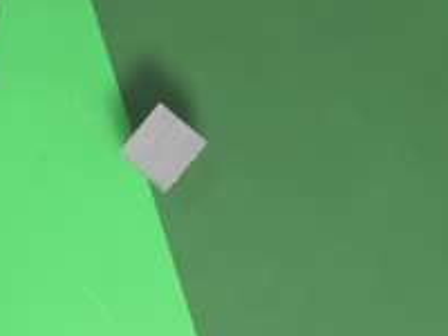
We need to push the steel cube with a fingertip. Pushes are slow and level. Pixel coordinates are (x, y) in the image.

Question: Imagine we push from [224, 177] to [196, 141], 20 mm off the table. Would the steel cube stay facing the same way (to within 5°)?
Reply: No

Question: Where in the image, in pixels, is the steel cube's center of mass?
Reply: [162, 150]
